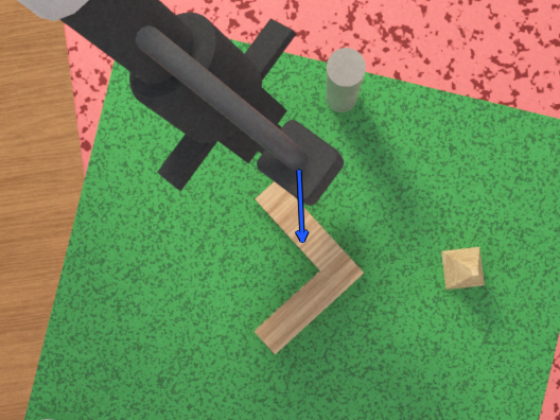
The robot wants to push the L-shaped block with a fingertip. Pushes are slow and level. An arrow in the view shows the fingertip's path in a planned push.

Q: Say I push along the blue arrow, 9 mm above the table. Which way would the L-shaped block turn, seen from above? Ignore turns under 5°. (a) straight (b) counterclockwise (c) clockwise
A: b
